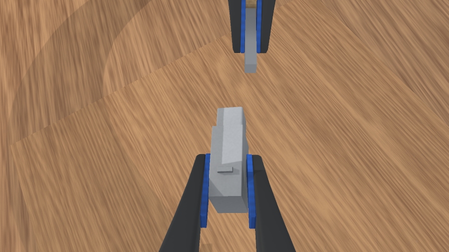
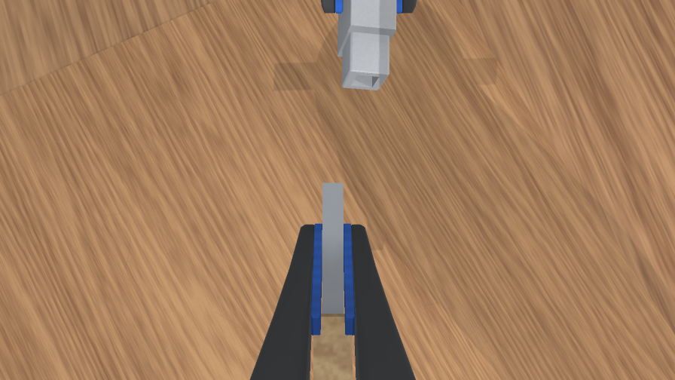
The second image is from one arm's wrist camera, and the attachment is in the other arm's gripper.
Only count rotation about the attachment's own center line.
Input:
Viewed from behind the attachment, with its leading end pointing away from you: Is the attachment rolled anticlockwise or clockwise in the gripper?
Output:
anticlockwise

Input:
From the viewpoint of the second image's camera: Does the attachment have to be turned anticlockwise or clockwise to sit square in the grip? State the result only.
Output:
anticlockwise
